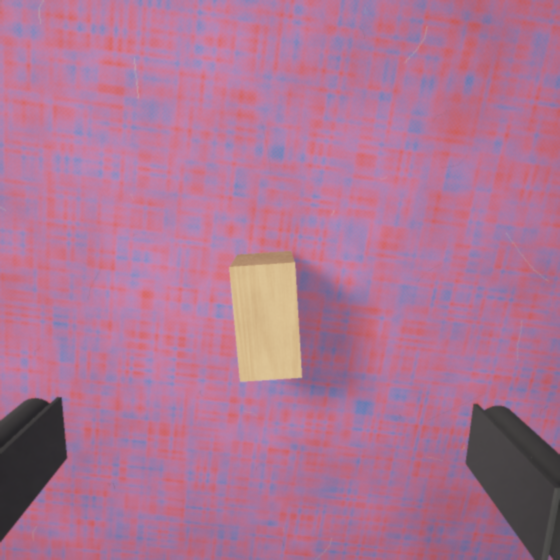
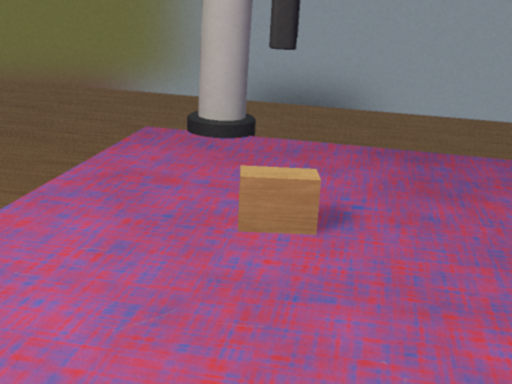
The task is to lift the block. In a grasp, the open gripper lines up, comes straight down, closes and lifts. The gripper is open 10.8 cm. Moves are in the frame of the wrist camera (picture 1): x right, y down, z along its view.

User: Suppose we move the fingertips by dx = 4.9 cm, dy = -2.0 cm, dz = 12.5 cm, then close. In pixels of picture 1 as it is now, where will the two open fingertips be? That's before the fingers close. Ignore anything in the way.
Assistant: (265, 313) and (451, 317)

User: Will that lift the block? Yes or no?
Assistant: No
